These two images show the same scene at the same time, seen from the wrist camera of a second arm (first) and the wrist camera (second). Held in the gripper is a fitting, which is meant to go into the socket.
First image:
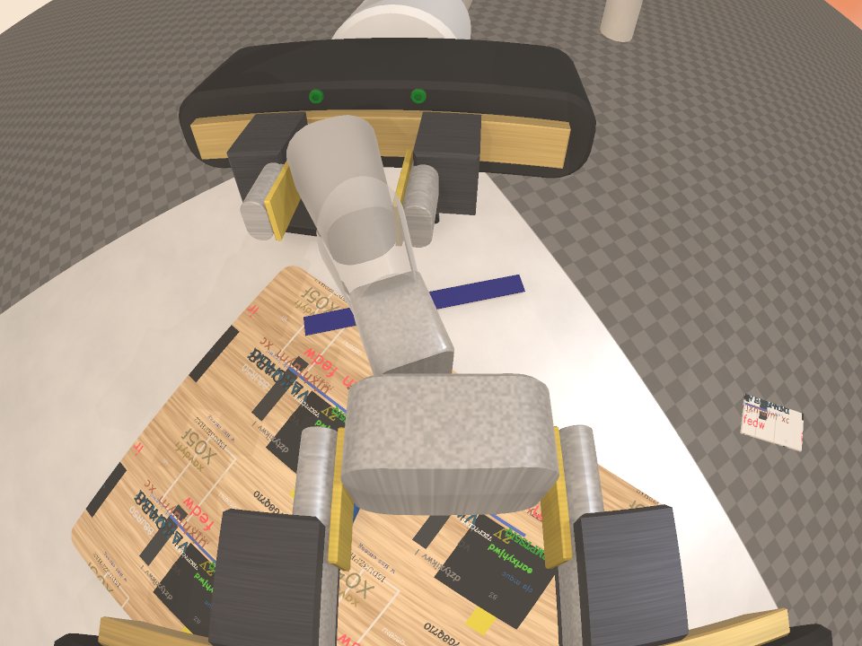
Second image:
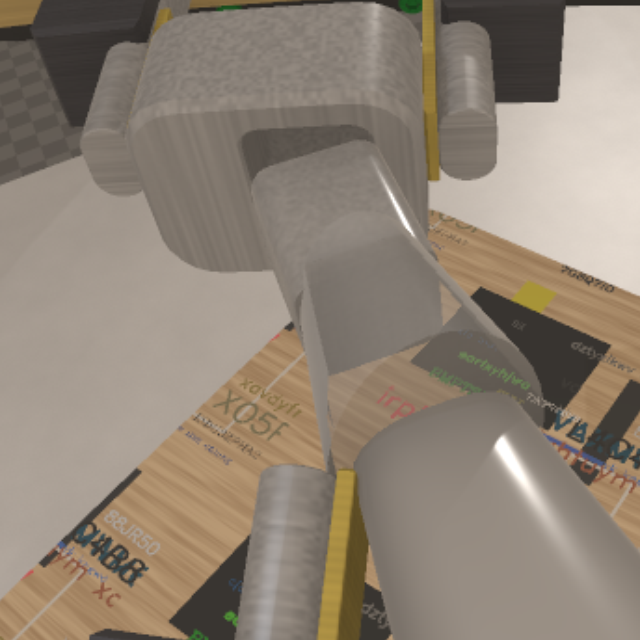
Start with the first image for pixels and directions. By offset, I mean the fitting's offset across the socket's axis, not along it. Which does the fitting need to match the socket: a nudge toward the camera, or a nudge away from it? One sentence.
It needs a nudge away from the camera.
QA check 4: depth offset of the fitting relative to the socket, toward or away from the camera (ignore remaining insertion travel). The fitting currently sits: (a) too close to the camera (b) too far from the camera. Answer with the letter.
a
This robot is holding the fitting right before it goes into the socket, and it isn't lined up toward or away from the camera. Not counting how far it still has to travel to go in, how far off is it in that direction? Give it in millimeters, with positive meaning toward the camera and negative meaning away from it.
+1.2 mm
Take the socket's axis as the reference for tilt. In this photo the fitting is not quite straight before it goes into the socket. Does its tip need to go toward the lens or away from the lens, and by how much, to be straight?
Toward the lens, 5°
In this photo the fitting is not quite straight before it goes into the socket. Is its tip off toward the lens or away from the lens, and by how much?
Away from the lens, 5°
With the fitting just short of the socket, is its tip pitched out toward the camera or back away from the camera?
Back away from the camera
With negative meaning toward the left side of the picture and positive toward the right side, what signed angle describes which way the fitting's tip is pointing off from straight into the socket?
+21°
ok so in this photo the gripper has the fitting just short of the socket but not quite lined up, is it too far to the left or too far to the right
too far to the left
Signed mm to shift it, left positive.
-1.6 mm
